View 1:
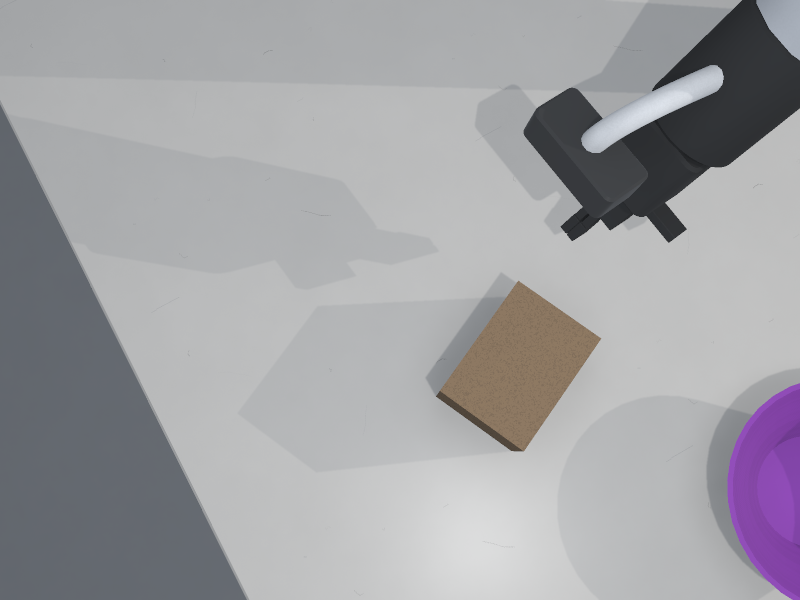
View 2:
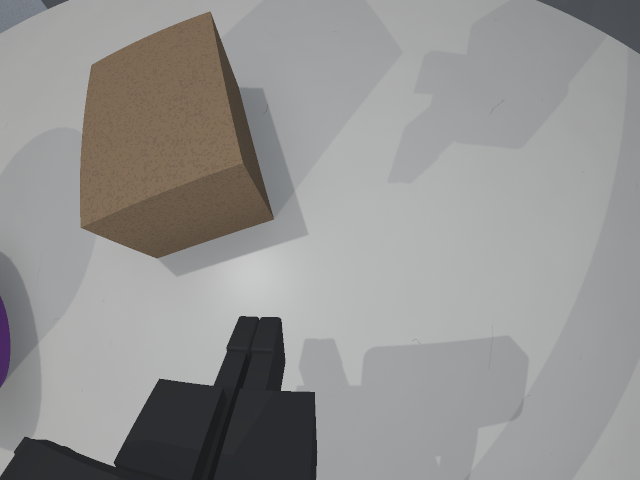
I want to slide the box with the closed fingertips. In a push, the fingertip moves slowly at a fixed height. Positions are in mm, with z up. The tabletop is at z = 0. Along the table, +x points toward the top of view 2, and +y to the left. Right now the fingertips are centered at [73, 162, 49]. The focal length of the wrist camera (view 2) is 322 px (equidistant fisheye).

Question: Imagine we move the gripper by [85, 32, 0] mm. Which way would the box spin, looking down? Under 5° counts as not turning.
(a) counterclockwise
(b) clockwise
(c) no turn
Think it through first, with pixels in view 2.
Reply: The push goes from [263, 340] to [195, 107].
In view 2, it goes mostly up.
The center of mass is at [175, 136]. Projected to the push's height, it's at [156, 113].
The push's line passes right of the center of mass.
Pushing up, right of the center of mass, turns it counterclockwise.
Answer: a
